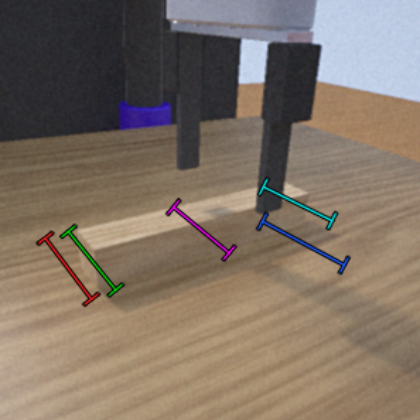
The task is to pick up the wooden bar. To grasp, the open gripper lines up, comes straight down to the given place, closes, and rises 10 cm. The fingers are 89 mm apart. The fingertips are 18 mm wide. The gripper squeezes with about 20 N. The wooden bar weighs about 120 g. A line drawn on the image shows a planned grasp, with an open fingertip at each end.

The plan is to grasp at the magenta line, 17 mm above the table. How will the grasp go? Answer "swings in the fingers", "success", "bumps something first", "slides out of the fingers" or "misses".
success
